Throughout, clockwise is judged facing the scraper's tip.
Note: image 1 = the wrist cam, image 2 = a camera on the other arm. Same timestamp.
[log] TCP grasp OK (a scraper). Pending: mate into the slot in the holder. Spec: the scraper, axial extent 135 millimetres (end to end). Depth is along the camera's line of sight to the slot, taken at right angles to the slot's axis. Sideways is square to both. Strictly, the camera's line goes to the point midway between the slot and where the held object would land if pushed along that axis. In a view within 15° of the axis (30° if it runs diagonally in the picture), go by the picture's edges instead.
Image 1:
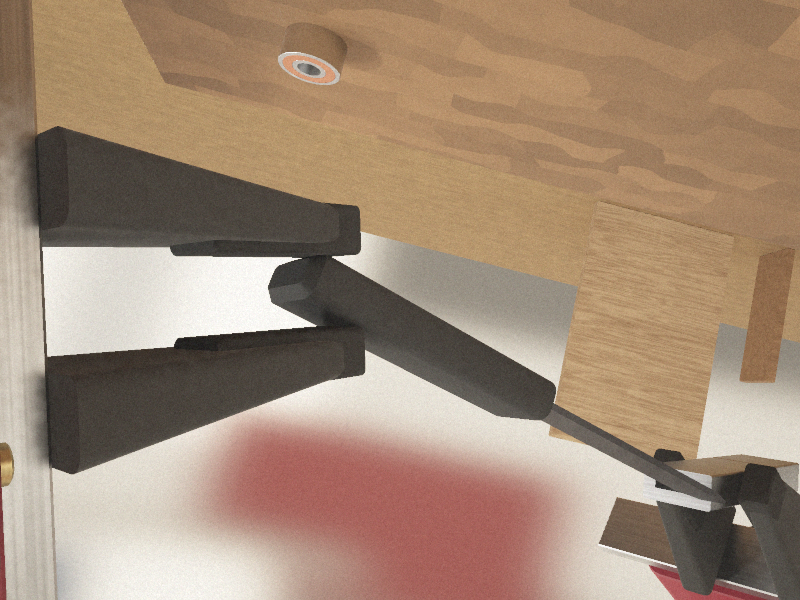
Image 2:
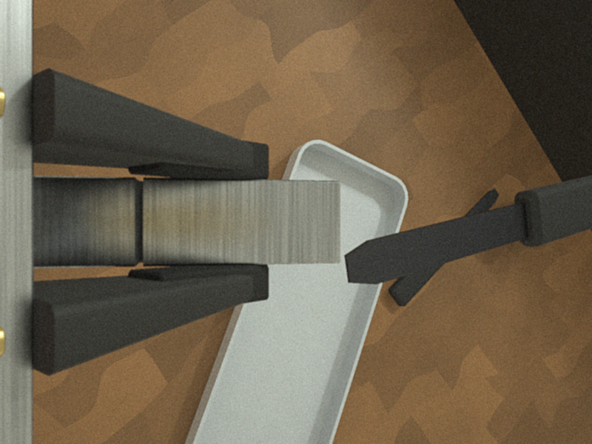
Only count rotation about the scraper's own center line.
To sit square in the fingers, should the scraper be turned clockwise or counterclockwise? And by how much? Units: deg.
counterclockwise, 4°
